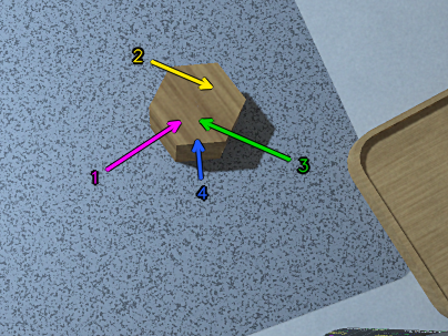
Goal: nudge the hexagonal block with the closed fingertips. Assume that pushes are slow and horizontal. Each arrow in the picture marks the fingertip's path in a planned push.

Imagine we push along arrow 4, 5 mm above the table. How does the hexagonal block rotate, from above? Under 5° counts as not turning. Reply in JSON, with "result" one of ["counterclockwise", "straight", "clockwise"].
{"result": "straight"}
